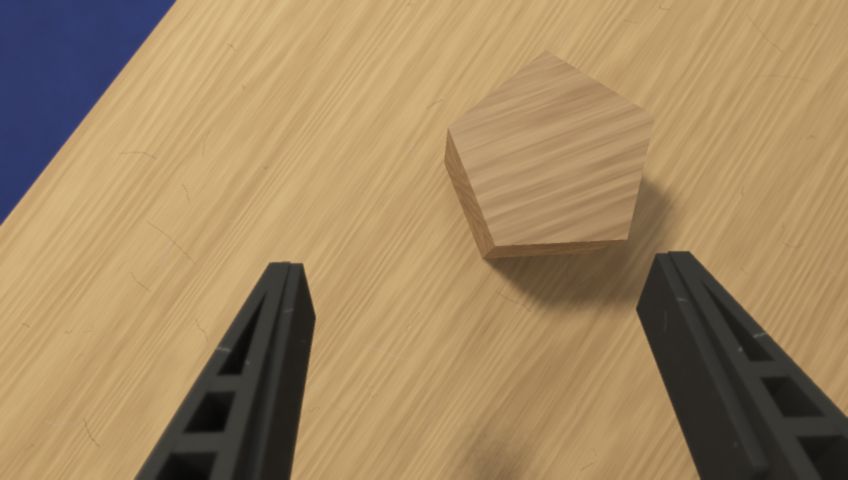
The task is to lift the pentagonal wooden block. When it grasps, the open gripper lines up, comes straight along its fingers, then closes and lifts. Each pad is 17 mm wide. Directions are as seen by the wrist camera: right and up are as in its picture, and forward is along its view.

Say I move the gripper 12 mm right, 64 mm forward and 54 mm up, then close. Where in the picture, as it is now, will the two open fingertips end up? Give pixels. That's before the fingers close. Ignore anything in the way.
(391, 100) and (604, 93)

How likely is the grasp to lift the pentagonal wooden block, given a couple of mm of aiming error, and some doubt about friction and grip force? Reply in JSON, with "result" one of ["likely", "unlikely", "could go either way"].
{"result": "unlikely"}

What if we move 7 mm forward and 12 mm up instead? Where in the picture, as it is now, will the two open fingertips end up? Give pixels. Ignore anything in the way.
(317, 229) and (631, 220)

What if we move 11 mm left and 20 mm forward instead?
(280, 282) and (564, 275)
